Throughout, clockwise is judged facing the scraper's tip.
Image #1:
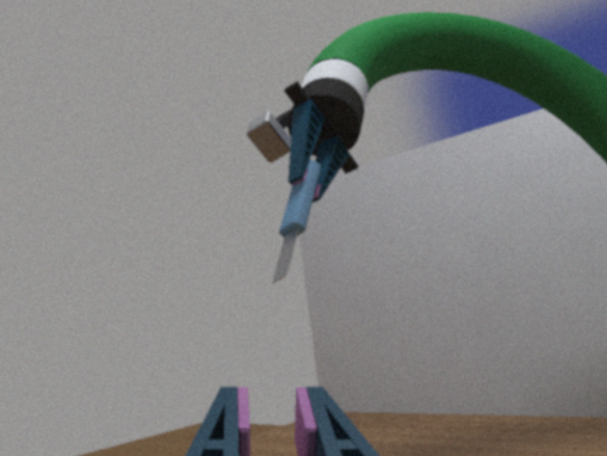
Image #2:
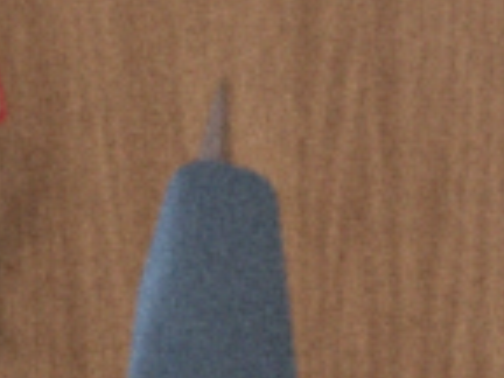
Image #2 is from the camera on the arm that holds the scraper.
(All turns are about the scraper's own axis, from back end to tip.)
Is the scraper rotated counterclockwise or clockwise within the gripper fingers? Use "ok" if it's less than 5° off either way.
Counterclockwise
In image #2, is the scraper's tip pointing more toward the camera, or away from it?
Away
